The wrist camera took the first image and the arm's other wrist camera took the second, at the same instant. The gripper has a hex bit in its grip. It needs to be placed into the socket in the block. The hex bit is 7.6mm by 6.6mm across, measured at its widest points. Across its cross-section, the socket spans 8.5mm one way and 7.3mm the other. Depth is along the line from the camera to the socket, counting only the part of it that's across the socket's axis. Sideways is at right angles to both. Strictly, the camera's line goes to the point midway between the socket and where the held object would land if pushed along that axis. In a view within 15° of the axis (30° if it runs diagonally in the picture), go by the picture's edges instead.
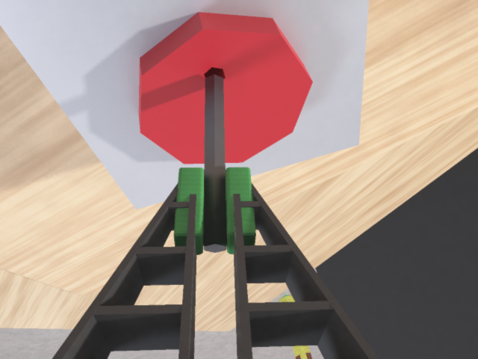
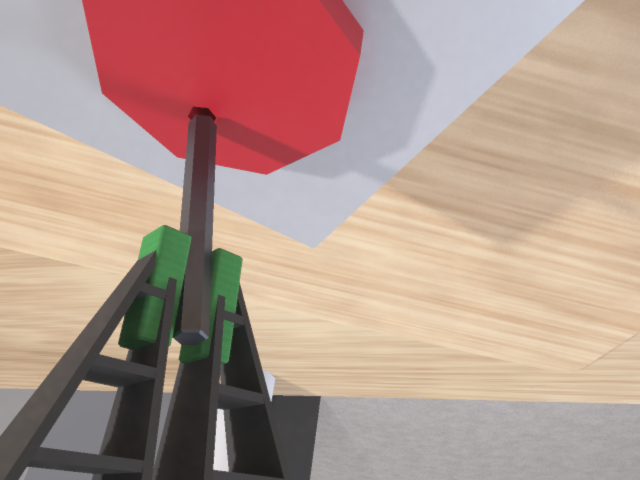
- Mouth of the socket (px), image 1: (214, 76)
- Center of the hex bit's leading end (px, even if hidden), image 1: (214, 81)
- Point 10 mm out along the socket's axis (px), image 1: (219, 93)
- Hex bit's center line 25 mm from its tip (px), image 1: (214, 136)
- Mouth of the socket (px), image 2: (202, 117)
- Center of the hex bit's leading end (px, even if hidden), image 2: (202, 123)
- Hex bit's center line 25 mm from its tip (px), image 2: (198, 192)
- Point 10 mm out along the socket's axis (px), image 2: (193, 142)
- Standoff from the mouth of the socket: 2 mm
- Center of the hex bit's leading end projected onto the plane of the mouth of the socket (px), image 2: (204, 118)
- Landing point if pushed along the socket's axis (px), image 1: (213, 77)

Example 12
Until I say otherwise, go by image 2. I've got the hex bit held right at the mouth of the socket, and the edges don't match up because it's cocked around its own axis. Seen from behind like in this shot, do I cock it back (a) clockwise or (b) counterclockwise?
b

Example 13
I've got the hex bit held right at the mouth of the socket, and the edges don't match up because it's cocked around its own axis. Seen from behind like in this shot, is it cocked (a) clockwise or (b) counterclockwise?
a

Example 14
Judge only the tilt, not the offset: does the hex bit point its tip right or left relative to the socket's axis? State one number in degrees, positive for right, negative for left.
-11.5

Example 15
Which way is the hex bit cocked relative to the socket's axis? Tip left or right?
Left

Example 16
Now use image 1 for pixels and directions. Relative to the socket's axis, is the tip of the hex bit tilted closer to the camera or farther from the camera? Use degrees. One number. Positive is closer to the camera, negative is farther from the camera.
5.2

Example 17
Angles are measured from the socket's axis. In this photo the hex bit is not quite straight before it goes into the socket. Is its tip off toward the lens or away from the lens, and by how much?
Toward the lens, 5.2°
